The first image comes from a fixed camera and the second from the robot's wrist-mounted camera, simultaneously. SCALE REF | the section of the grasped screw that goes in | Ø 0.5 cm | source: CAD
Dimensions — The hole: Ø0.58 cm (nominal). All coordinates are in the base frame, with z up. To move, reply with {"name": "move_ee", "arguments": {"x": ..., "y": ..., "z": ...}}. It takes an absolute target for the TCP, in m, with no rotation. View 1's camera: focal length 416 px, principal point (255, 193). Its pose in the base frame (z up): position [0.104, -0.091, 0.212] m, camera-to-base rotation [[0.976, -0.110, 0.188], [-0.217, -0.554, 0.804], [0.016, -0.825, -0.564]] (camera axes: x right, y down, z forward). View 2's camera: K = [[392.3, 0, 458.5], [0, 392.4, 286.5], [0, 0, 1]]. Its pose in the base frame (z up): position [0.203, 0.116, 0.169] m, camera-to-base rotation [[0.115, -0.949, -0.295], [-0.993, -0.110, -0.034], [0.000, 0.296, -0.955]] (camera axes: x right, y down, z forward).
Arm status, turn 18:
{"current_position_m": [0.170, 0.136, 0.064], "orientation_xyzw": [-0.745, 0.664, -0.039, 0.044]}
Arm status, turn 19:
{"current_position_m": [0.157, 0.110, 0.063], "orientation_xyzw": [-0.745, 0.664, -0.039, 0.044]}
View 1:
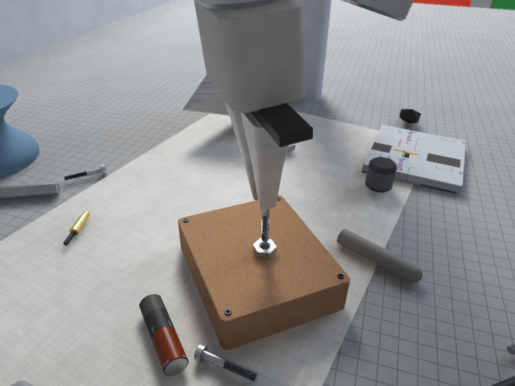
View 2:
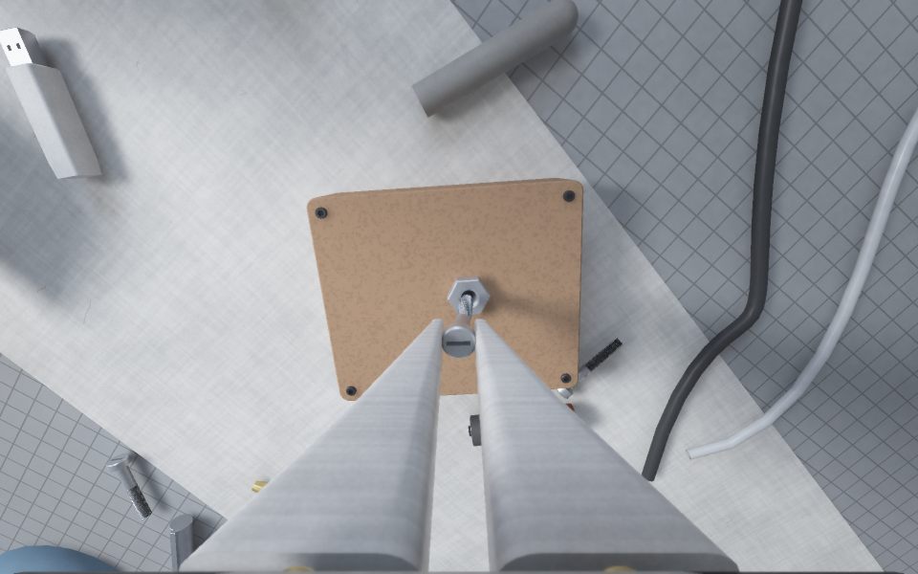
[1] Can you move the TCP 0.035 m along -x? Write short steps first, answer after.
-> Now at [0.157, 0.110, 0.063]
Move by [-0.035, 0.000, 0.000]
x: 0.157 - 0.035 = 0.122
y: 0.110 + 0.000 = 0.110
z: 0.063 + 0.000 = 0.063
Answer: {"name": "move_ee", "arguments": {"x": 0.122, "y": 0.110, "z": 0.063}}

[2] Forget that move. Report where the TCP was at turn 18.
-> [0.170, 0.136, 0.064]

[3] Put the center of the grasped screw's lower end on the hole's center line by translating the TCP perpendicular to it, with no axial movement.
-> {"name": "move_ee", "arguments": {"x": 0.157, "y": 0.109, "z": 0.063}}
